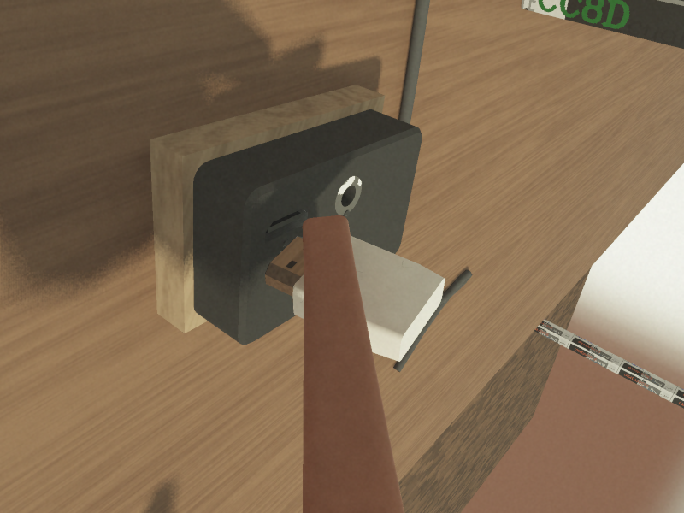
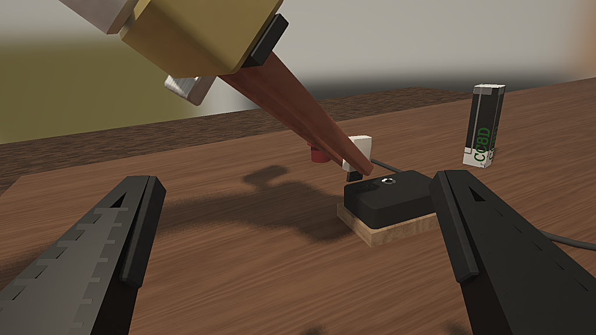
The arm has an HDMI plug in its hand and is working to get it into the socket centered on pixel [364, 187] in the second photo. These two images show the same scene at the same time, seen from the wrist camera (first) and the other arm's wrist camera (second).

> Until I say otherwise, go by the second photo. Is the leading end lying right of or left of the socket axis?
Left

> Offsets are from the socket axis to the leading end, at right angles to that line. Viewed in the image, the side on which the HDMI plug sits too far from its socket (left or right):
Left

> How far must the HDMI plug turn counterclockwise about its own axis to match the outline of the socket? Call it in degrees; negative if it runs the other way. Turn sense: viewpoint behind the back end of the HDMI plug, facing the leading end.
-12

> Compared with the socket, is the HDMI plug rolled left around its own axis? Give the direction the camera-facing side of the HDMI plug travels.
No

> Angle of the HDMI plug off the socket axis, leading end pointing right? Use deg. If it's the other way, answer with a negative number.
-7

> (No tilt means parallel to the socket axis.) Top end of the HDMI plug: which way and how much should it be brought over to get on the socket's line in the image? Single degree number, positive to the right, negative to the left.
-7°

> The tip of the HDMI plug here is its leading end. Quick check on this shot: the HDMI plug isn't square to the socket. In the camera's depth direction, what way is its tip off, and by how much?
Toward the camera, 4°

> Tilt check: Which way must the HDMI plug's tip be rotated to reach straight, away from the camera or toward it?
The tip must be rotated 4° away from the camera.

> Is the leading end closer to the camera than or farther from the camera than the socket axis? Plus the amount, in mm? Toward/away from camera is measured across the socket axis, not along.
Closer, 5.8 mm

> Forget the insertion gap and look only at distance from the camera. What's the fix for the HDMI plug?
Move it away from the camera.
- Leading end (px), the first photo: (283, 256)
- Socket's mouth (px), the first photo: (287, 224)
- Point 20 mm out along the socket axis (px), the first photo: (354, 260)
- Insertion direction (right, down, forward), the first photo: [-0.77, -0.42, 0.49]
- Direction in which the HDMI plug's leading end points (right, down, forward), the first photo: [-0.85, -0.37, 0.38]
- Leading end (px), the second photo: (353, 180)
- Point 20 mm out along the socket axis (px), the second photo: (364, 163)
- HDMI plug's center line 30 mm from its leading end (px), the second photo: (358, 141)
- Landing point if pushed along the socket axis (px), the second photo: (353, 190)
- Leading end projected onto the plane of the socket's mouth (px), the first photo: (256, 240)
